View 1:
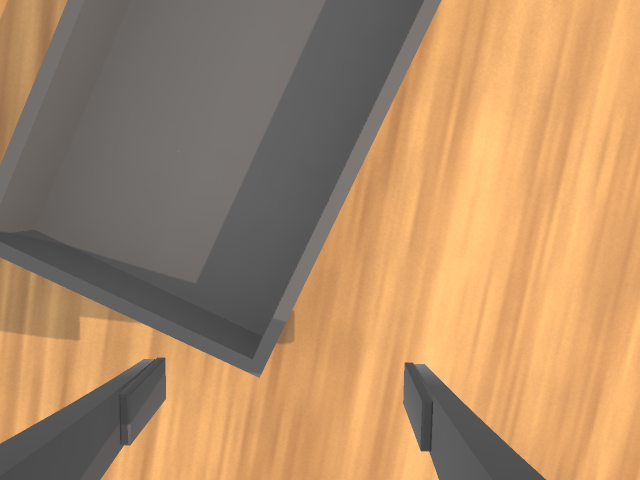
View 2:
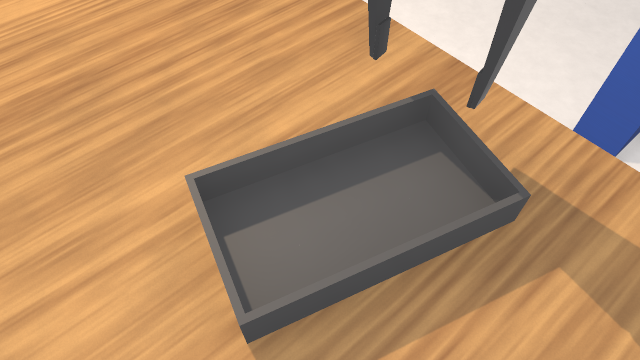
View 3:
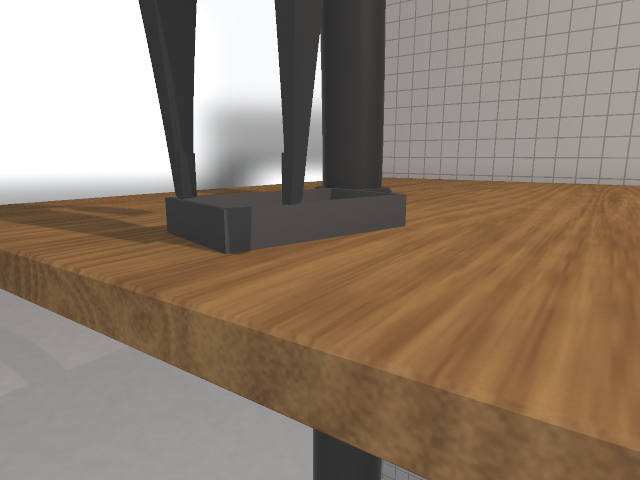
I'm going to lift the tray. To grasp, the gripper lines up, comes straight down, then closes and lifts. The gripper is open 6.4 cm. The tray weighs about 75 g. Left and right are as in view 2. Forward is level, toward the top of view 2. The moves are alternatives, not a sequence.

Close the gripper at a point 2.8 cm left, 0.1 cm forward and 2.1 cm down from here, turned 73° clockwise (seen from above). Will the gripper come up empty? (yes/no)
yes

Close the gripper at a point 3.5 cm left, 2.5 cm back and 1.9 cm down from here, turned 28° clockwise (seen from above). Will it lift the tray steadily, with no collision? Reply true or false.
true

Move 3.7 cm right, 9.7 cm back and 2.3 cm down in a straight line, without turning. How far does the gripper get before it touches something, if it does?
About 3.4 cm

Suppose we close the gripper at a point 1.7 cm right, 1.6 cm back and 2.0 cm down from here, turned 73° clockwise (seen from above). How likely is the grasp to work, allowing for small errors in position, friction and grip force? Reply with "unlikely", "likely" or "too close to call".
likely

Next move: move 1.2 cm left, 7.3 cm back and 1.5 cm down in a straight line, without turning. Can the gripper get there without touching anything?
No.

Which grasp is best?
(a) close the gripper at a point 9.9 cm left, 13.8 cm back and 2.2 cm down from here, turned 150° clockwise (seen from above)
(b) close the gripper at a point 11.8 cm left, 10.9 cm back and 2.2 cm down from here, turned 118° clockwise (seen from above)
(b)

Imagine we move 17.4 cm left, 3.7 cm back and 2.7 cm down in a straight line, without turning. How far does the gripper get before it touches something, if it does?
About 7.3 cm

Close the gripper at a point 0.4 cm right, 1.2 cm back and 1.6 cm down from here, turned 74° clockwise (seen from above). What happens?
It's held firmly, and lifts cleanly.

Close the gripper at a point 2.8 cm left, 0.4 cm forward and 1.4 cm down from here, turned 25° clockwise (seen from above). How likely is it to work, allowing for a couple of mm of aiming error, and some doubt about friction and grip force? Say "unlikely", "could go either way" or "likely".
likely
